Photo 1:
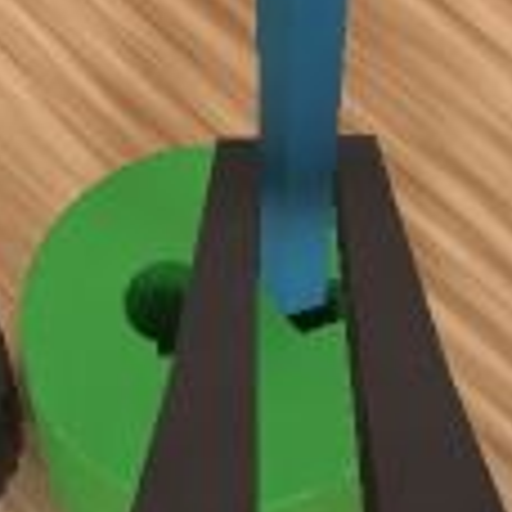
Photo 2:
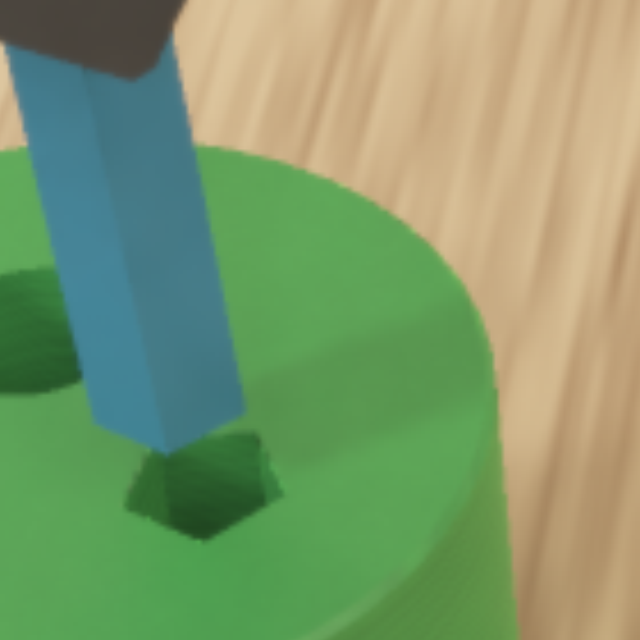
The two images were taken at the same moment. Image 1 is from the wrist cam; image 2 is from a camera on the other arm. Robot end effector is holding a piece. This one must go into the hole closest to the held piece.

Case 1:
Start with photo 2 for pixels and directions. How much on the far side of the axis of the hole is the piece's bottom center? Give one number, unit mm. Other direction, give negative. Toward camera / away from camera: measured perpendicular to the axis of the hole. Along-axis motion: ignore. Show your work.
Photo 2: bottom at x=172, y=406, hole at x=203, y=481
Photo 1: bottom at x=295, y=285, hole at x=311, y=299
Let g be the gap along the axis, d the offset away from photo 2's camera, and s the offset to the right in photo 2
s ≈ -1.0 mm
In photo 2 it looks 4.4 mm out along the axis: 0.74 g + 0.67 d = 4.4
In photo 1 it looks -2.2 mm across the axis (right is positive): -0.95 d + 0.3 s = -2.2
Solving: g = 4.1 mm, d = 2.0 mm
Answer: 2.0
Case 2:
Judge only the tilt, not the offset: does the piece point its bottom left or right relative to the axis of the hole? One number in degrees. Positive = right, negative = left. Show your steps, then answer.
Bottom at x=172, y=406
20 mm back along its center line: x=107, y=107
If it were straight, that would be at x=117, y=112
The difference has a component of 8.5 px left
At about 19.53 px/mm, that's 8.5 / 19.53 = 0.4 mm
Its back end leans asin(0.4 / 20) = 1° that way, so its bottom points right
Answer: 1
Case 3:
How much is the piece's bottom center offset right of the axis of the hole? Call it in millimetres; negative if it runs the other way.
-1.0
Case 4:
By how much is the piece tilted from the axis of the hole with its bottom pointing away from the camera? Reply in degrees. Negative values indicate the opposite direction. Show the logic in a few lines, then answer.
If it were straight, the piece would be seen about 49° from end-on
It's seen about 51° from end-on
Its back end leans 51 - 49 = 2° away from the camera, so its bottom points toward the camera
Answer: -2
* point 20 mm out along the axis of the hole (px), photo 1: x=321, y=228
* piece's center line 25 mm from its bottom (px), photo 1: x=298, y=191
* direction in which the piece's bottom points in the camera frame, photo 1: [0.00, 0.63, 0.78]
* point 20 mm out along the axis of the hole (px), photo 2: x=152, y=198
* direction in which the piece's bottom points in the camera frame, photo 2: [0.05, 0.66, 0.75]
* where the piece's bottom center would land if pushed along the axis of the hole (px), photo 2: x=182, y=461
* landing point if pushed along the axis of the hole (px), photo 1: x=293, y=299
